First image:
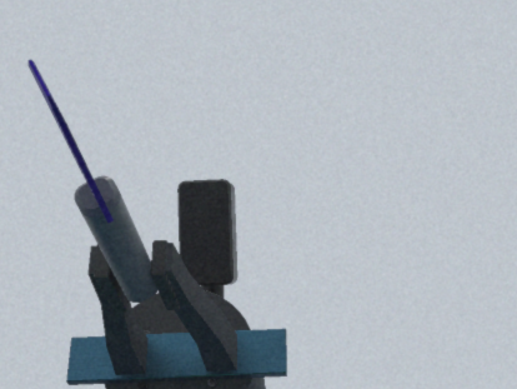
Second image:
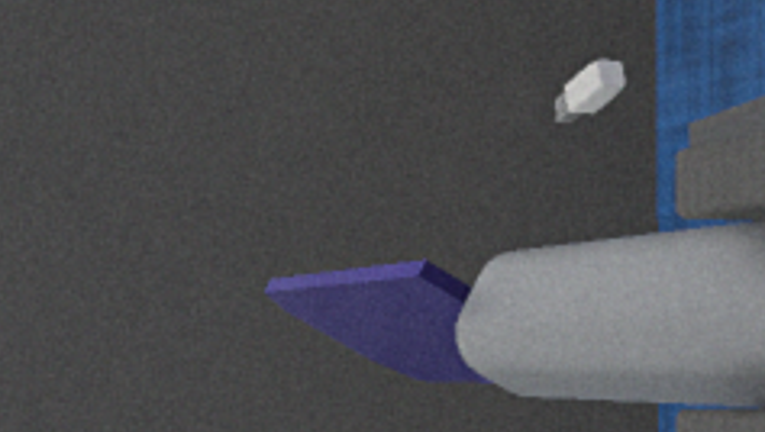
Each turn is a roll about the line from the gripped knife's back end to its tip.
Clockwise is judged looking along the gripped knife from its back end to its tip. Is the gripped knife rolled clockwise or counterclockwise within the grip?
clockwise
